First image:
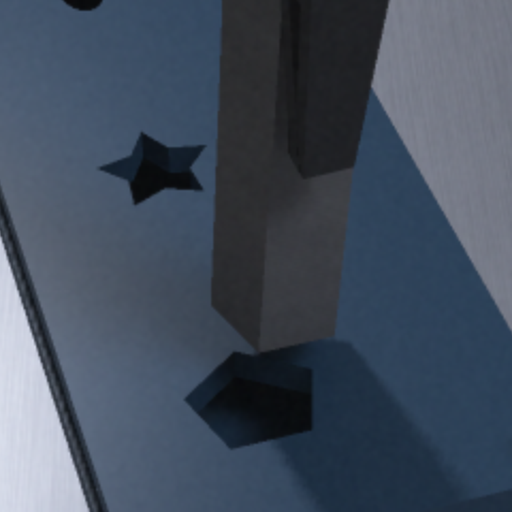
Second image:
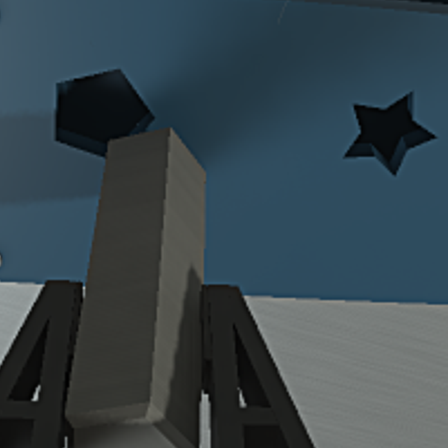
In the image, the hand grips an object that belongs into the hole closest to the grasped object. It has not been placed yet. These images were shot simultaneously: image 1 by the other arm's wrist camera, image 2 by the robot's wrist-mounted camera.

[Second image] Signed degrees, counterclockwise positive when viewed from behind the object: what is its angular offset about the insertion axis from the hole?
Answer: +2
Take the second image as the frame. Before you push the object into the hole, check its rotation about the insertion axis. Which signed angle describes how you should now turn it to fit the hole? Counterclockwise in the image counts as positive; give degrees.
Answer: -2°
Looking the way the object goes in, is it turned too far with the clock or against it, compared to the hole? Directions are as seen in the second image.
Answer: Against it
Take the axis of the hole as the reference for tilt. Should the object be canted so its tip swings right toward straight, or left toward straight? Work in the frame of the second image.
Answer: Left
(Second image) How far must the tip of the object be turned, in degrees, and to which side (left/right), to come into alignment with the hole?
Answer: 2 degrees, left
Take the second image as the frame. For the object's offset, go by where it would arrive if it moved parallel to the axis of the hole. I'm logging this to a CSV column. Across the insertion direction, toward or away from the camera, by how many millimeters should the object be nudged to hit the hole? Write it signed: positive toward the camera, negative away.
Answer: 6.2
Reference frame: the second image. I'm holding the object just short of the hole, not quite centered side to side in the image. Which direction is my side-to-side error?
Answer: Rightward.
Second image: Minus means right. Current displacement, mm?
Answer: -9.3 mm
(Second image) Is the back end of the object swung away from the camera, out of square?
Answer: Yes
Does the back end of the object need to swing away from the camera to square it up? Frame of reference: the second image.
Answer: No
